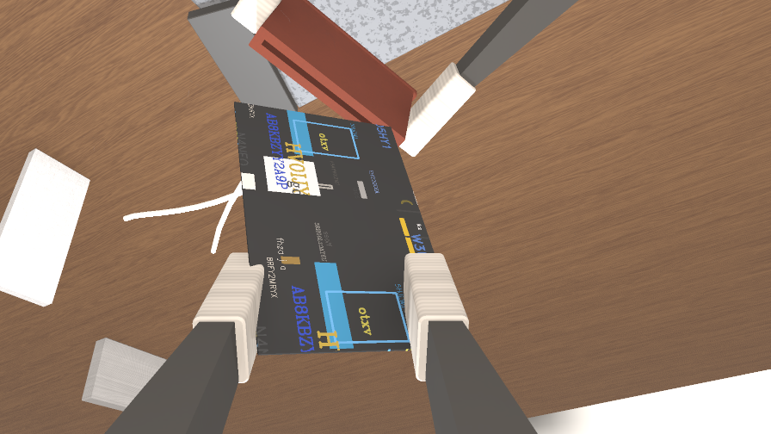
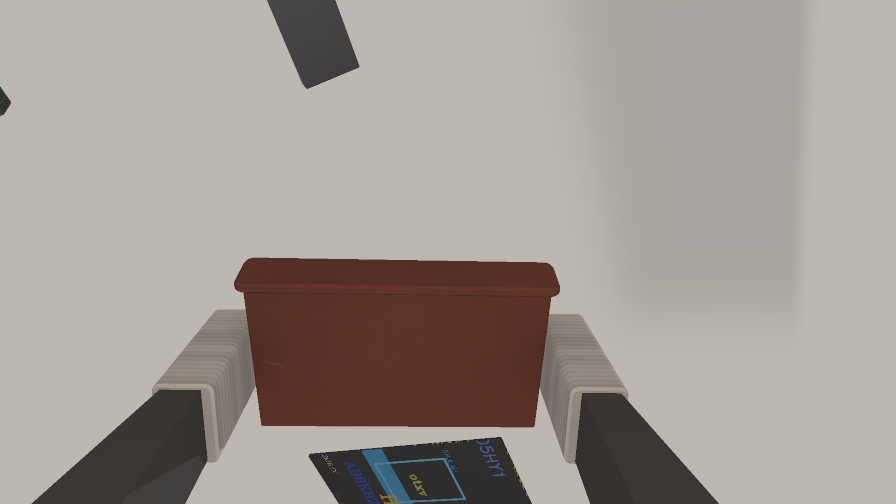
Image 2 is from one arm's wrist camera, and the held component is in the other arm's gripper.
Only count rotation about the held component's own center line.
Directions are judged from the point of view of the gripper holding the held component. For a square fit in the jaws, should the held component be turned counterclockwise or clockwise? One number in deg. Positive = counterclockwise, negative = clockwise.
20
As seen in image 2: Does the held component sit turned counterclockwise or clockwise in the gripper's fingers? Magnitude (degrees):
Counterclockwise, 20°
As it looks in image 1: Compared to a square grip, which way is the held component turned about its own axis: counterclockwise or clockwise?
Clockwise
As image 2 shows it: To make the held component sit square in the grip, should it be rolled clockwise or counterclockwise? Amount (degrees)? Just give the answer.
Clockwise, 20°
